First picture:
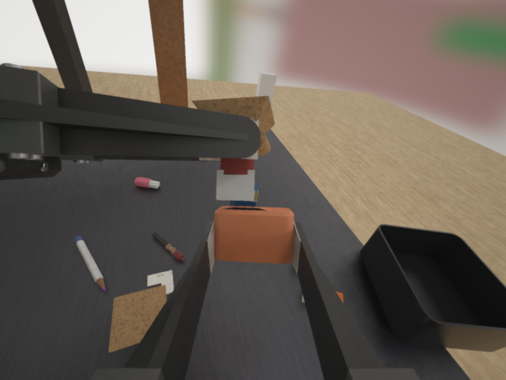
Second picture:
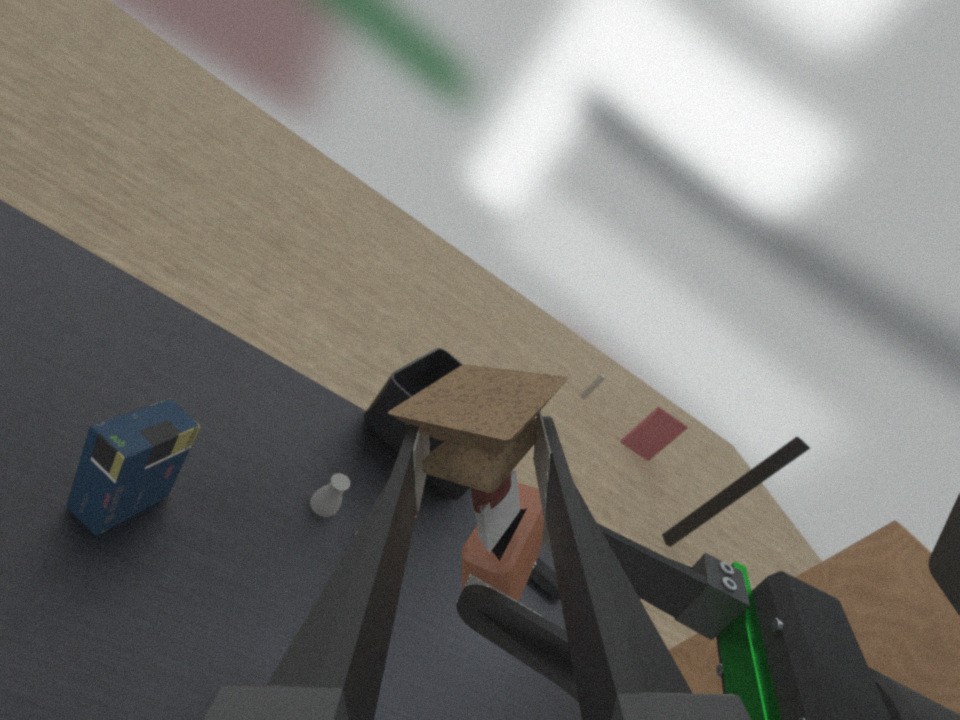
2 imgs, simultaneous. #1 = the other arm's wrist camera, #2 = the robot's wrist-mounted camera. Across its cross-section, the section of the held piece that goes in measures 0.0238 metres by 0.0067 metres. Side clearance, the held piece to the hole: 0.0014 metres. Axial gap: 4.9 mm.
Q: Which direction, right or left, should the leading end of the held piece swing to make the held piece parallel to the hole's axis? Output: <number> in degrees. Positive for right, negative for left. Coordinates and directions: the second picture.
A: -7
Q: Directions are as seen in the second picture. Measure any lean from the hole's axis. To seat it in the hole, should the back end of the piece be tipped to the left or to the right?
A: right
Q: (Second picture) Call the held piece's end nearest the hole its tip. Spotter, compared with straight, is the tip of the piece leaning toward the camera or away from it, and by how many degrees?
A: Toward the camera, 2°
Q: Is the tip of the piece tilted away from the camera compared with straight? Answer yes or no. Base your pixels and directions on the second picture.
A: no
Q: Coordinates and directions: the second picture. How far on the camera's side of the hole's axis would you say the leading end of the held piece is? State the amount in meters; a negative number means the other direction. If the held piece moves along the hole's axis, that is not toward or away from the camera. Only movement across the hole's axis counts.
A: +0.005
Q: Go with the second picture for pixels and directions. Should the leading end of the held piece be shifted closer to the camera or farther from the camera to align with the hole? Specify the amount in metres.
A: 0.005 m farther
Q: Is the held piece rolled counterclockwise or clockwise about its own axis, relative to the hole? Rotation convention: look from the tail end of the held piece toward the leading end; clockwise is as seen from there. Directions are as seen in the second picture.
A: Clockwise
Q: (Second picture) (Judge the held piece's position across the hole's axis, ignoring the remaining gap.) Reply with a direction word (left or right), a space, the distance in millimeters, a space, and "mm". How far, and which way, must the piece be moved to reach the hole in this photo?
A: right 2 mm
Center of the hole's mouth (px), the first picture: [244, 208]
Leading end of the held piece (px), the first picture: [236, 200]
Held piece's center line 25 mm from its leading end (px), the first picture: [237, 160]
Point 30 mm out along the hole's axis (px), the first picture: [245, 159]
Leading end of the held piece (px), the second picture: [497, 528]
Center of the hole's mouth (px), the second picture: [503, 528]
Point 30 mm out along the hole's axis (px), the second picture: [506, 464]
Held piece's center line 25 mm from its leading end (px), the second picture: [490, 471]
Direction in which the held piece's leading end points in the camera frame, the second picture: [0.11, 0.93, 0.34]
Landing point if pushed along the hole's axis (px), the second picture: [497, 538]
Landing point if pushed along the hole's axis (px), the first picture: [236, 208]
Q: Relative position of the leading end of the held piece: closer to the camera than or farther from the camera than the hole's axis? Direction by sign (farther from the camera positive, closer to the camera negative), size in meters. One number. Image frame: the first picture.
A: +0.001
